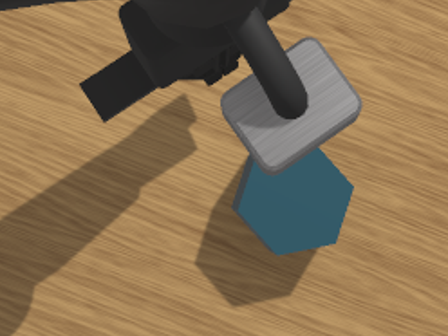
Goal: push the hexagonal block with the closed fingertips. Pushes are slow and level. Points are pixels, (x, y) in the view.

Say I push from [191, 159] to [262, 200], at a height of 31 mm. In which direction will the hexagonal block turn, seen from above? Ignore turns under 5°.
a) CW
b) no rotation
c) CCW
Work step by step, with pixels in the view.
In the view, it goes mostly right.
The center of mass is at [291, 197].
The push's line passes below the center of mass.
Pushing right, below the center of mass, turns it counterclockwise.
Answer: c
